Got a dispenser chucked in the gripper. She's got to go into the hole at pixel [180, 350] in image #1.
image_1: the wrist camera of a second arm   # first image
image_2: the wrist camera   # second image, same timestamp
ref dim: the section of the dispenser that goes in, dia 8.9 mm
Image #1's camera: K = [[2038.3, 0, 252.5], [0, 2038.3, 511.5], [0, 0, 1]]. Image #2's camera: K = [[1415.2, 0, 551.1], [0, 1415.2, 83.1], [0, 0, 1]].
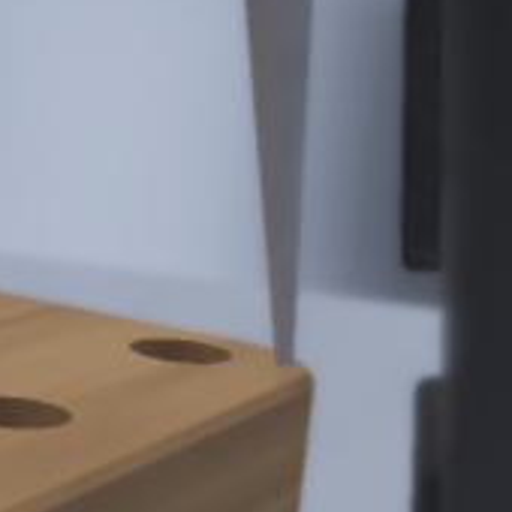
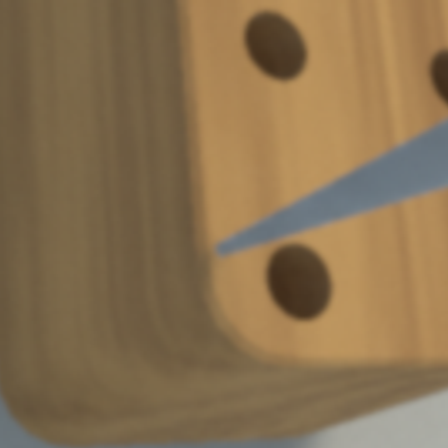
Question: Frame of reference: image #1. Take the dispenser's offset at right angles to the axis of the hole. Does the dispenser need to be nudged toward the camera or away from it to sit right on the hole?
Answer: Away from it
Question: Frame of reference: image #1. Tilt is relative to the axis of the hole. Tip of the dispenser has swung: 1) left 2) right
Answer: 2
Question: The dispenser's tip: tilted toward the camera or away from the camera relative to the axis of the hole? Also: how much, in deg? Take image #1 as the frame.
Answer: Toward, 2.1 degrees
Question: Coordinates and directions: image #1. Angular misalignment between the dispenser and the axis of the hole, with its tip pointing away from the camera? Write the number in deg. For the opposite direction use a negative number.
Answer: -2.1
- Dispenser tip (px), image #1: [284, 364]
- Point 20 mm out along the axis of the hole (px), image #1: [201, 145]
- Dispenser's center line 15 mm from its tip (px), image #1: [281, 203]
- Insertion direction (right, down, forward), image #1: [-0.11, 0.95, 0.29]
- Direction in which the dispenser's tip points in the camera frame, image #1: [0.02, 0.97, 0.26]
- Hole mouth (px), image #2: [299, 281]
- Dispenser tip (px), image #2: [221, 249]
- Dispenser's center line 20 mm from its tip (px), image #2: [339, 199]
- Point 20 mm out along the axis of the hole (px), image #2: [400, 237]
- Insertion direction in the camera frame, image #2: [-0.70, 0.35, 0.62]
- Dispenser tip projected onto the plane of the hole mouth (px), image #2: [214, 253]
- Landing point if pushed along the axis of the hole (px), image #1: [282, 380]
